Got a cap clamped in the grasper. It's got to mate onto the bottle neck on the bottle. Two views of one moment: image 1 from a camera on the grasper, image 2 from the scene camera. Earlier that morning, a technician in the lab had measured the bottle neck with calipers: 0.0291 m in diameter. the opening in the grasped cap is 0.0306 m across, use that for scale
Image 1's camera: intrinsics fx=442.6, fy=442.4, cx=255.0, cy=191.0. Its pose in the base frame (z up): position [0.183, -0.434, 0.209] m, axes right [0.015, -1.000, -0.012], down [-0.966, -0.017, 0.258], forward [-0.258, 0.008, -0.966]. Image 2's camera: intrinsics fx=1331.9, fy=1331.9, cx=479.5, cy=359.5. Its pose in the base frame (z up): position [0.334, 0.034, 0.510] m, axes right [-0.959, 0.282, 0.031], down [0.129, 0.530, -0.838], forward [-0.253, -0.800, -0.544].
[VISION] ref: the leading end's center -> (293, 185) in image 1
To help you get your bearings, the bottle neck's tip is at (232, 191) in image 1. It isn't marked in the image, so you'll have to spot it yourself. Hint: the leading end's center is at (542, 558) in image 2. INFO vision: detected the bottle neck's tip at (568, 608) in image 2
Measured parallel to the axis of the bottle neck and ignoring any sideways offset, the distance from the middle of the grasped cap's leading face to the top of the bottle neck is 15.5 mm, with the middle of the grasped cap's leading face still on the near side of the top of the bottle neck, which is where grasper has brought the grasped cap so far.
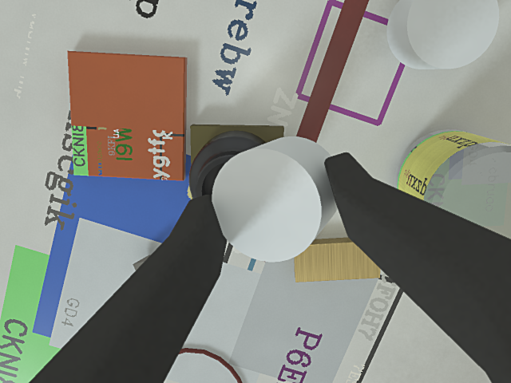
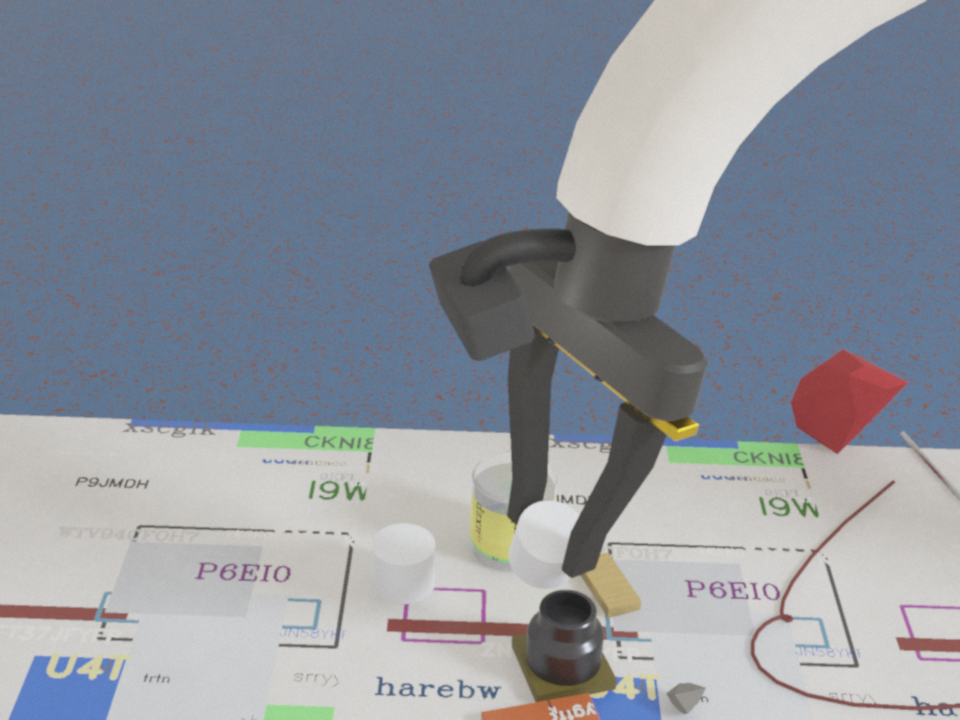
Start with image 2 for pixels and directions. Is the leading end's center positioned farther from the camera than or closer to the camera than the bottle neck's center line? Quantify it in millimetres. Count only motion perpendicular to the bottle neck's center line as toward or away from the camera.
18 mm farther
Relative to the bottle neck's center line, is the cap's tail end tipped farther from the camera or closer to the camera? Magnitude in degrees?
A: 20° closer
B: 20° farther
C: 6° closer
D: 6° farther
A
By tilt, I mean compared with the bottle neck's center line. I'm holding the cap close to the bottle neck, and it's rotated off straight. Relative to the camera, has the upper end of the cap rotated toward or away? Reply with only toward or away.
toward
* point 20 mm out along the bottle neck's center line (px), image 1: (228, 206)
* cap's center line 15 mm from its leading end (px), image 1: (279, 195)
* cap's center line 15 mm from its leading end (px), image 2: (547, 544)
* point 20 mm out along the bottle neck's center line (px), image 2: (570, 578)
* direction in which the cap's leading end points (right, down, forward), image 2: [-0.14, 0.58, 0.80]
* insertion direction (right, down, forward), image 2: [-0.03, 0.84, 0.54]
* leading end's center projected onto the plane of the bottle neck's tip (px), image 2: (540, 581)
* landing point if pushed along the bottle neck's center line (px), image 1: (290, 175)
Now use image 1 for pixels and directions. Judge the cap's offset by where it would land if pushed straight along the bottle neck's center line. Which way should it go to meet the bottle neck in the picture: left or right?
Left
